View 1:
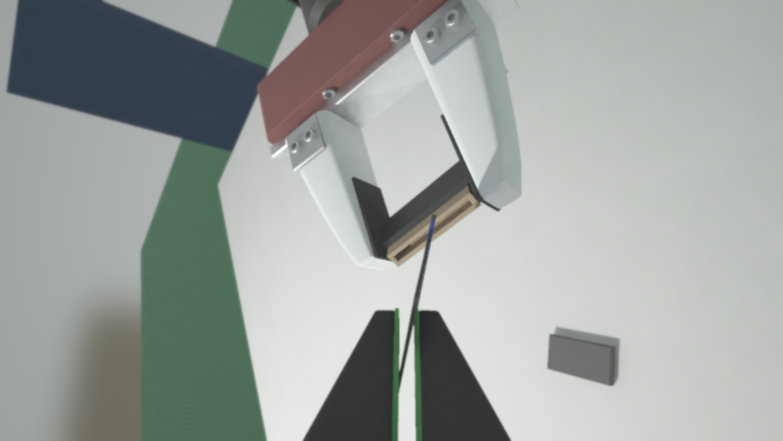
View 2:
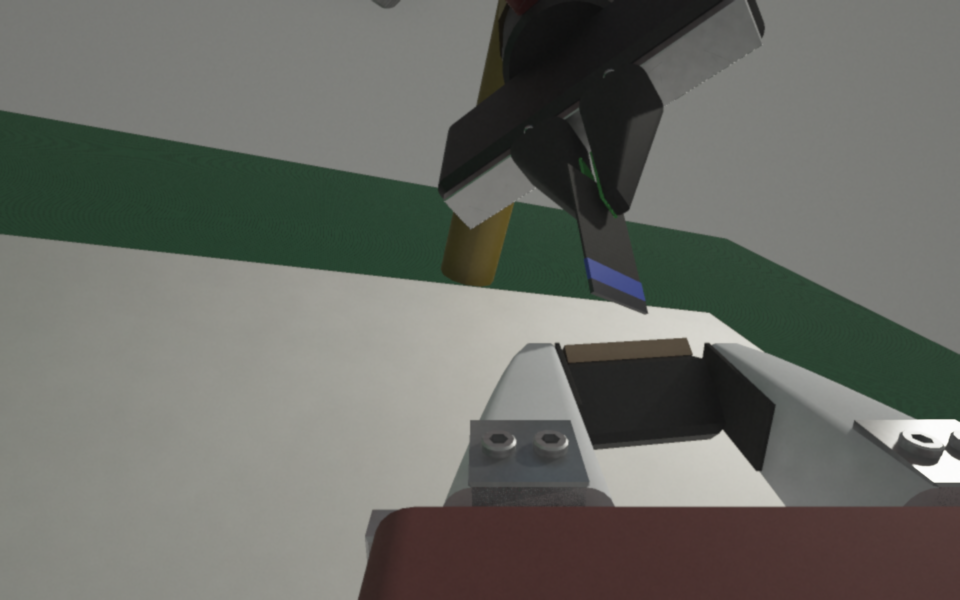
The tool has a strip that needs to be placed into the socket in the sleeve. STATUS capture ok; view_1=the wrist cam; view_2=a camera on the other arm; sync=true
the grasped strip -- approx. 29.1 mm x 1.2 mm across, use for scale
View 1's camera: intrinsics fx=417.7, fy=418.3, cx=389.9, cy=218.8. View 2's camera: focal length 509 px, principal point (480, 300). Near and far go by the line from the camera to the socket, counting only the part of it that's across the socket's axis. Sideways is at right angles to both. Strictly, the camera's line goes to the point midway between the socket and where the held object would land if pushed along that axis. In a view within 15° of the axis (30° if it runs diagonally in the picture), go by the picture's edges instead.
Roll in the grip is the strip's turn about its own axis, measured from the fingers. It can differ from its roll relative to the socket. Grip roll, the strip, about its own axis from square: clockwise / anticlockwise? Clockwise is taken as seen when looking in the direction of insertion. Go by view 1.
Clockwise

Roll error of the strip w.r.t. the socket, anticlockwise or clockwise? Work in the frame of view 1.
Anticlockwise

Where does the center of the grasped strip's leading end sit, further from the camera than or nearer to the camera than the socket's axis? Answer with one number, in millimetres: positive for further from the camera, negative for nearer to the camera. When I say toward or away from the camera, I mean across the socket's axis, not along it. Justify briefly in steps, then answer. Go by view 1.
View 1: leading end at (425, 261), socket at (432, 231)
View 2: leading end at (621, 304), socket at (623, 345)
Let g be the gap along the axis, d the offset away from view 1's camera, and s the offset to the right in view 1
s ≈ -2.2 mm
In view 1 it looks 8.3 mm out along the axis: 0.5 g + 0.86 d + 0.01 s = 8.3
In view 2 it looks 11.2 mm out along the axis: 0.92 g - 0.39 d - 0.1 s = 11.2
Solving: g = 12.9 mm, d = 2.2 mm
So: 2.2

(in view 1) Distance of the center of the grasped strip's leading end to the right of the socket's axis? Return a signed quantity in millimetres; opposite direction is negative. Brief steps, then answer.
Leading end at (425, 261), socket at (432, 231)
Gap along the axis ≈ 12.9 mm
Pushed straight in, it lands at (425, 238)
Its miss has a component of 7.1 px to the left
Scale that way ≈ 3.28 px/mm
Offset = 7.1 / 3.28 = 2.2 mm
So: -2.2

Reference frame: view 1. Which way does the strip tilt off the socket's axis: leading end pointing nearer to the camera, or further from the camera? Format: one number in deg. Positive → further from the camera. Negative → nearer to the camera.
7
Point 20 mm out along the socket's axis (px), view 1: (433, 270)
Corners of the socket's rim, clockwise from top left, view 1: (393, 256), (468, 199), (473, 204), (398, 261)
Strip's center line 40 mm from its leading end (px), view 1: (404, 357)
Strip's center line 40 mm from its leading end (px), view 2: (594, 184)
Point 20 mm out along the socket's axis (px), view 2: (604, 283)
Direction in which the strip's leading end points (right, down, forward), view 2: [0.10, 0.92, -0.39]
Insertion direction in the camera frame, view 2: [0.11, 0.84, -0.52]
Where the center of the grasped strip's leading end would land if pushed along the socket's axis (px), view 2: (633, 345)

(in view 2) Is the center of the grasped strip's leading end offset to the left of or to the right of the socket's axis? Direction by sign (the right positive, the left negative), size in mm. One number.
2.6

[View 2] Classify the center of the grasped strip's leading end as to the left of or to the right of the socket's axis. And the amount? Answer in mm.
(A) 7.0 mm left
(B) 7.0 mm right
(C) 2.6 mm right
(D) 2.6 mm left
C

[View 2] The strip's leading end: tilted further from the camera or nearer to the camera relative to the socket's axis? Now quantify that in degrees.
Further, 8°

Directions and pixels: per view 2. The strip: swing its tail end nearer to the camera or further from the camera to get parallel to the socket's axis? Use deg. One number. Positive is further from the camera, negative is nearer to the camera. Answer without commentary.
8
